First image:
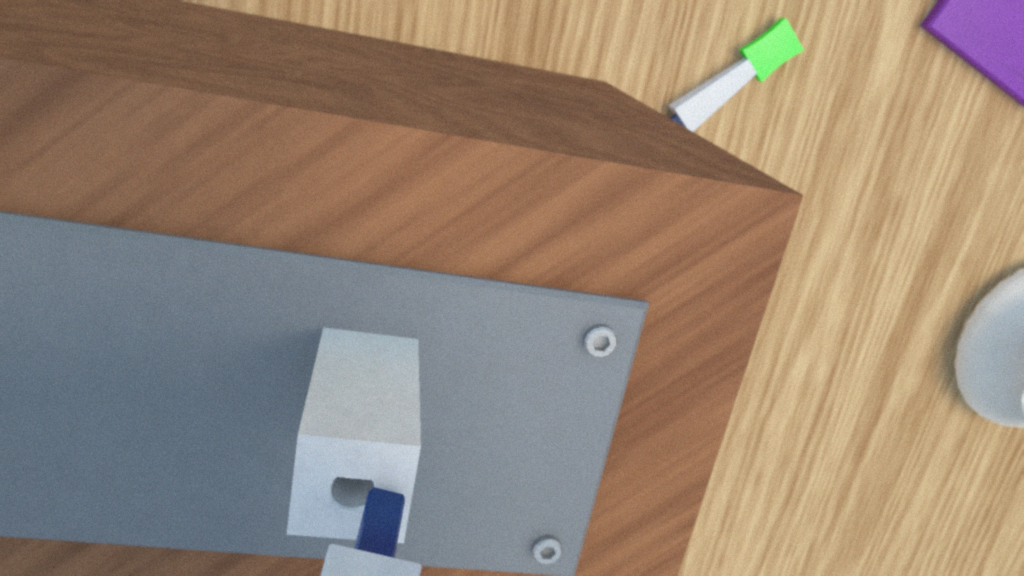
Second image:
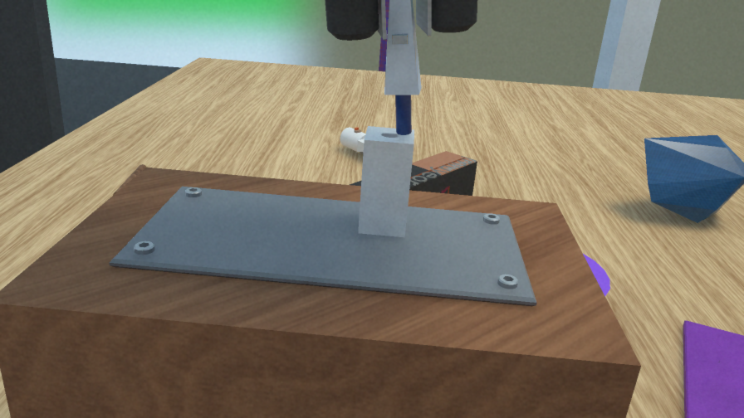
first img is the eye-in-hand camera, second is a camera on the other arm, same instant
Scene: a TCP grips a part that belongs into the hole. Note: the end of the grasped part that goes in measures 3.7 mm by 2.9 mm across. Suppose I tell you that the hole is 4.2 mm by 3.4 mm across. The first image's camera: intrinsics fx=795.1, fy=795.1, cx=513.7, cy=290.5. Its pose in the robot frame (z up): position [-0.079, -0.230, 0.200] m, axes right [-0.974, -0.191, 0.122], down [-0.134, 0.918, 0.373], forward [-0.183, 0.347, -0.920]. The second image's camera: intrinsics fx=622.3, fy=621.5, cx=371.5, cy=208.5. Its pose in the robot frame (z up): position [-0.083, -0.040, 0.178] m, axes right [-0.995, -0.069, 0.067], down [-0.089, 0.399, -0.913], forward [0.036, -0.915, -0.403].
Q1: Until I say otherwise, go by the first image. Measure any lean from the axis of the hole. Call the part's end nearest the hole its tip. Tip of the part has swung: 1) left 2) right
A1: 2

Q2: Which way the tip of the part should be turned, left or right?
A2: It should be turned to the left.

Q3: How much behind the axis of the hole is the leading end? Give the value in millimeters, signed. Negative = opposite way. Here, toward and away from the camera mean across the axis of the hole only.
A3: 0.1

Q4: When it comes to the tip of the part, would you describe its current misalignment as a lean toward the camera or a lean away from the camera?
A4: Toward

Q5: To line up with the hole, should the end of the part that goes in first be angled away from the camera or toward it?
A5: away

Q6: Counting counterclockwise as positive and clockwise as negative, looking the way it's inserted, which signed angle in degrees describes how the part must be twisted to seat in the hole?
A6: 6°

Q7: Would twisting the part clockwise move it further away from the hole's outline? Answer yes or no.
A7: Yes
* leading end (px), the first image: x=386, y=498
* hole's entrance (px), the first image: x=352, y=490
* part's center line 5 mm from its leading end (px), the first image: x=378, y=535
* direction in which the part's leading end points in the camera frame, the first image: [0.00, -0.43, 0.90]
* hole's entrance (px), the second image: x=390, y=134
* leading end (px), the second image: x=403, y=132
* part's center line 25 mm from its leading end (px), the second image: x=401, y=24
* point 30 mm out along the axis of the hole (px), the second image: x=400, y=2
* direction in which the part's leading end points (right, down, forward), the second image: [0.05, 0.88, 0.47]
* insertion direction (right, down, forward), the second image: [-0.07, 0.91, 0.40]
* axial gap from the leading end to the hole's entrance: 0.8 mm
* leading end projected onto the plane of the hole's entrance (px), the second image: x=403, y=135
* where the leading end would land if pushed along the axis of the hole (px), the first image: x=386, y=493

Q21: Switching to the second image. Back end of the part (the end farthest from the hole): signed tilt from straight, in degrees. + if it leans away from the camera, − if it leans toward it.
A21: -5°
